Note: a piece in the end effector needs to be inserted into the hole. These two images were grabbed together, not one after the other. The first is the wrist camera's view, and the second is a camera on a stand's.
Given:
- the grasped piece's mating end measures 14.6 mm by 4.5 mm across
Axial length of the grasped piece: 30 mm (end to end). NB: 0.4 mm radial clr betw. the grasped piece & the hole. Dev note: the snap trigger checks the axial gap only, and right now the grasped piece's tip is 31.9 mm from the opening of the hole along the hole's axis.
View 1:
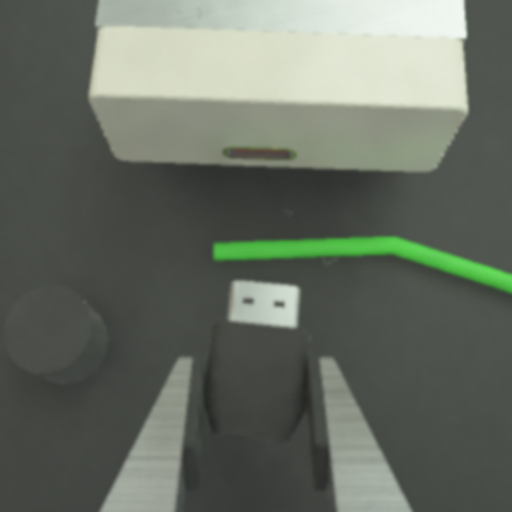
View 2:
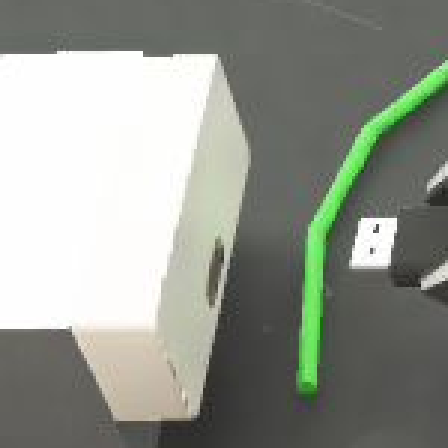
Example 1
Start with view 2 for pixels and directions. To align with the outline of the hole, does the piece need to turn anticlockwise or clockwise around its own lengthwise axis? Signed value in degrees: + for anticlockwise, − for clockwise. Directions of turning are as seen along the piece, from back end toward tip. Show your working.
Across its tip, its midline runs from (352, 272) to (363, 221)
Matched to the hole, that would run from (352, 272) to (363, 221)
So it's rolled about 0°
Answer: 0

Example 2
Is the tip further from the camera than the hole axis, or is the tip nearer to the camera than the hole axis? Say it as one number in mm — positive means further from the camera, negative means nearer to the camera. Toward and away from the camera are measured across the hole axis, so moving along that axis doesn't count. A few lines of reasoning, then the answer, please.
View 2: tip at (358, 246), hole at (215, 271)
View 1: tip at (265, 285), hole at (259, 153)
Let g be the gap along the axis, d the offset away from view 2's camera, and s the offset downward in view 2
s ≈ -4.5 mm
In view 2 it looks 30.3 mm out along the axis: 0.96 g + 0.27 d = 30.3
In view 1 it looks 2.5 mm across the axis (right is positive): 0.65 d - 0.76 s = 2.5
Solving: g = 32.0 mm, d = -1.4 mm
Answer: -1.4

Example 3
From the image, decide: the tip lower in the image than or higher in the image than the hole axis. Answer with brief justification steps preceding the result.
Tip at (358, 246), hole at (215, 271)
Gap along the axis ≈ 31.9 mm
Pushed straight in, it lands at (212, 251)
Its miss has a component of 20.4 px toward the top of the picture
Scale that way ≈ 4.54 px/mm
Offset = 20.4 / 4.54 = 4.5 mm
Answer: higher
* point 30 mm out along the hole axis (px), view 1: (254, 280)
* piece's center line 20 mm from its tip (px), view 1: (256, 383)
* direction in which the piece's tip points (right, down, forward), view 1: [0.10, -0.89, 0.45]
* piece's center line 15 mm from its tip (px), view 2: (425, 245)
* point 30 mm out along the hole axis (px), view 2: (351, 267)
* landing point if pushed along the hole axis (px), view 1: (270, 147)
